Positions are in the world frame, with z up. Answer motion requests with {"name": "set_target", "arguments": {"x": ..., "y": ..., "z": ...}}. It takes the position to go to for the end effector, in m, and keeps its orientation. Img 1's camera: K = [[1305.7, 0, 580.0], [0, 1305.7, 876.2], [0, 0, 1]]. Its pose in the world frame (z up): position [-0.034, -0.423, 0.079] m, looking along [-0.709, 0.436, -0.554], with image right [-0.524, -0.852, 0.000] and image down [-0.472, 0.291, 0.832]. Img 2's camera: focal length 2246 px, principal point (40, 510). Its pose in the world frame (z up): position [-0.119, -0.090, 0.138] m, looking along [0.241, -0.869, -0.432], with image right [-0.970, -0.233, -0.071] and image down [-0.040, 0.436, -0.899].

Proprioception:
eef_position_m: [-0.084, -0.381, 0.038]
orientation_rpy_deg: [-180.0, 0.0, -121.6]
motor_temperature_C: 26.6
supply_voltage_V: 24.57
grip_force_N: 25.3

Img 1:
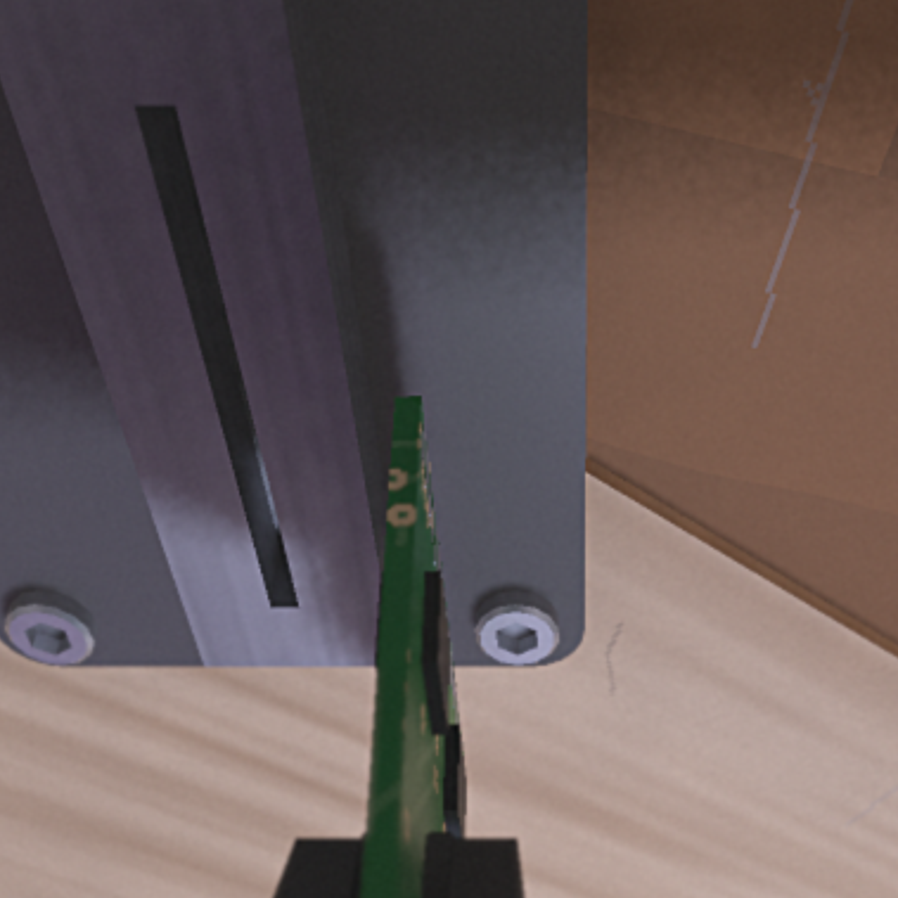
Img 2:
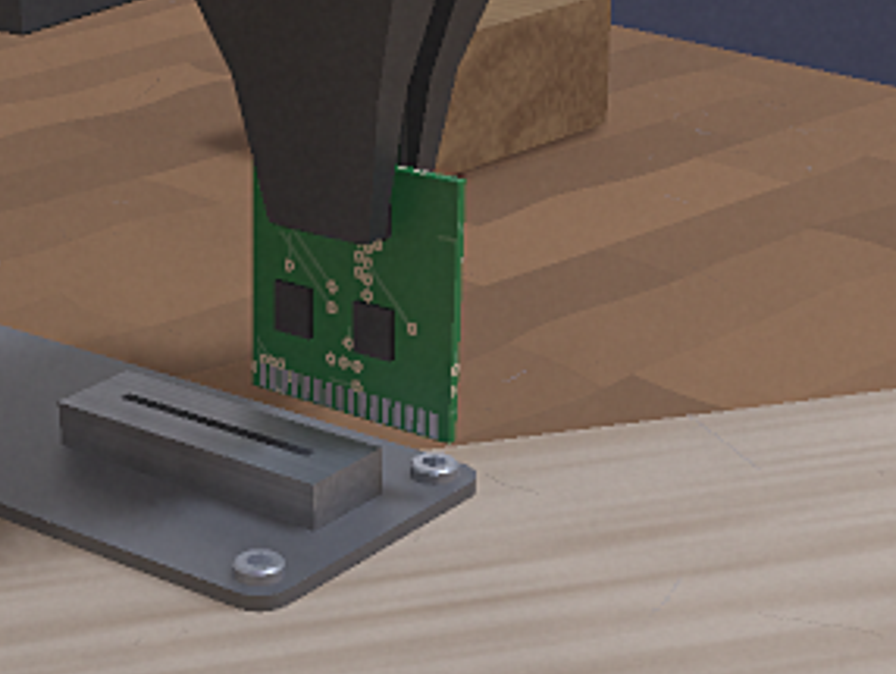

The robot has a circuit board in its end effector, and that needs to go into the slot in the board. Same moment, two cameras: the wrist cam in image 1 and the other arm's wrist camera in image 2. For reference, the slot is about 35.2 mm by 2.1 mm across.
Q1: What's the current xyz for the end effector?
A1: [-0.084, -0.381, 0.038]
